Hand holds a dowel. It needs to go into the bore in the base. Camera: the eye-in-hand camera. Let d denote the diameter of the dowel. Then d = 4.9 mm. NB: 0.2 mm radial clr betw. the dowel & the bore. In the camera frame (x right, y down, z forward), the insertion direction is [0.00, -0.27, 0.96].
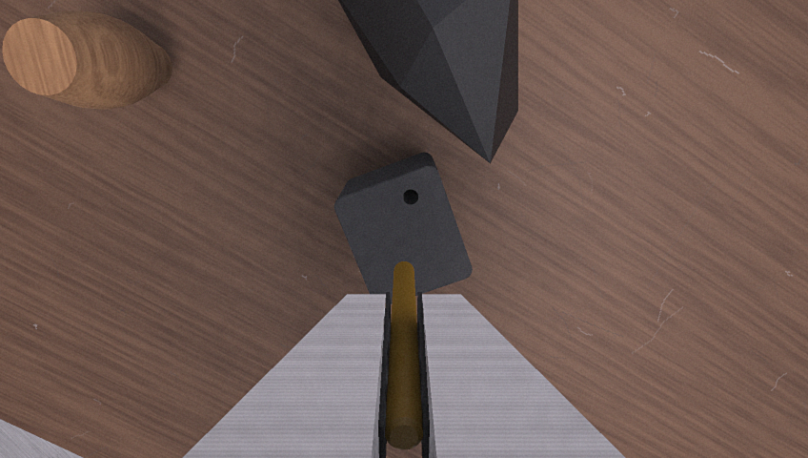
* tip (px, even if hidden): [403, 270]
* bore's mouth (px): [410, 197]
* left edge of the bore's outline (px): [402, 197]
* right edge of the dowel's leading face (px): [411, 270]
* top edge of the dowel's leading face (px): [403, 263]
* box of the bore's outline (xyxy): [402, 189, 418, 204]
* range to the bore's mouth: 17.3 cm
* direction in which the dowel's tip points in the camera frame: [0.00, -0.27, 0.96]
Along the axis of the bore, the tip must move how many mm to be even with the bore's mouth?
Unclear when looking along the axis: probably 51 to 69 mm. A look from the side would settle it.
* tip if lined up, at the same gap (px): [413, 246]
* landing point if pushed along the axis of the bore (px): [403, 213]
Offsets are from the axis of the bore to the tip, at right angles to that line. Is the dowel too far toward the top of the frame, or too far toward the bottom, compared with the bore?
Too far toward the bottom
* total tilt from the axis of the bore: 0 degrees
